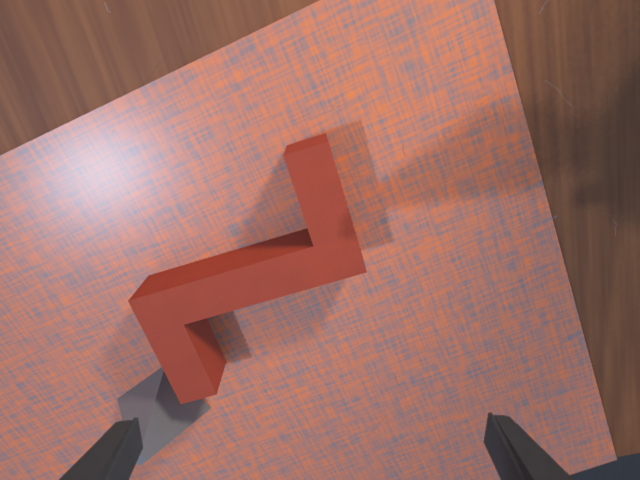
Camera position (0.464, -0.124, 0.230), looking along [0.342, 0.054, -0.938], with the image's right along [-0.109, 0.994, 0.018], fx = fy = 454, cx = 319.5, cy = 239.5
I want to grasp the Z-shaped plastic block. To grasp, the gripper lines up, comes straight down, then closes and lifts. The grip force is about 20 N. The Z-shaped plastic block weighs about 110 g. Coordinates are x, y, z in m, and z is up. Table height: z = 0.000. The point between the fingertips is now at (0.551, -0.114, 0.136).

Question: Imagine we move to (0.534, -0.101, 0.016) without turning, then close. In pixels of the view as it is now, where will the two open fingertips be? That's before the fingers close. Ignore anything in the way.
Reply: (251, 229) and (432, 227)

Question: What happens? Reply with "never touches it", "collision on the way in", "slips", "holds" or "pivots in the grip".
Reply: holds

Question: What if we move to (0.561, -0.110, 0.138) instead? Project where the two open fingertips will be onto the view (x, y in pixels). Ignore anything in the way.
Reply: (154, 470) and (492, 465)

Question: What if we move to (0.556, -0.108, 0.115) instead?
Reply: (183, 398) and (474, 394)
